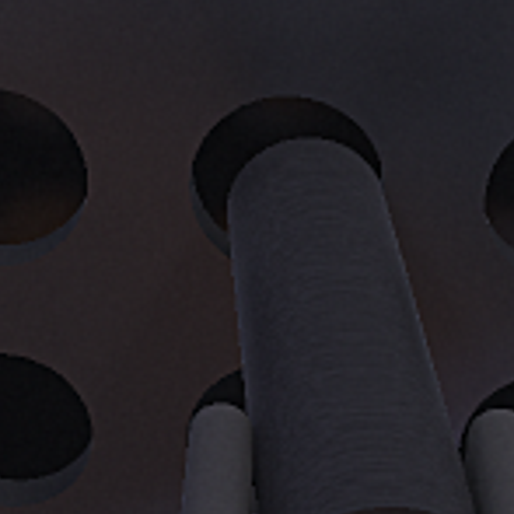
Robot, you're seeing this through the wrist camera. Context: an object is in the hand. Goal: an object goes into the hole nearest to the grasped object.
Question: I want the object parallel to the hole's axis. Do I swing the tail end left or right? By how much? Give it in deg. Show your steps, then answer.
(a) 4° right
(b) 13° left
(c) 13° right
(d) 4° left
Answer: Tip at (305, 209)
50 mm back along its center line: (352, 451)
If it were straight, that would be at (309, 429)
The difference has a component of 43.5 px right
At about 11.07 px/mm, that's 43.5 / 11.07 = 3.9 mm
Its tail end leans asin(3.9 / 50) = 4° that way, so its tip points left
=> d
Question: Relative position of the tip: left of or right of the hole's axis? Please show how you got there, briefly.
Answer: Tip at (305, 209), hole at (286, 187)
Gap along the axis ≈ 3.4 mm
Pushed straight in, it lands at (305, 198)
Its miss has a component of 18.8 px right
Scale that way ≈ 8.46 px/mm
Offset = 18.8 / 8.46 = 2.2 mm
=> right
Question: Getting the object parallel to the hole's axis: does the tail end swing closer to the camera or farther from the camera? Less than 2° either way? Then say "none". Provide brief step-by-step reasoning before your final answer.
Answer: If it were straight, the object would be seen about 23° from end-on
It's seen about 26° from end-on
Its tail end leans 26 - 23 = 3° farther from the camera, so its tip points closer to the camera
=> closer
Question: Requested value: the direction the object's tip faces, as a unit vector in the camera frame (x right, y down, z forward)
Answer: [-0.07, -0.56, 0.83]
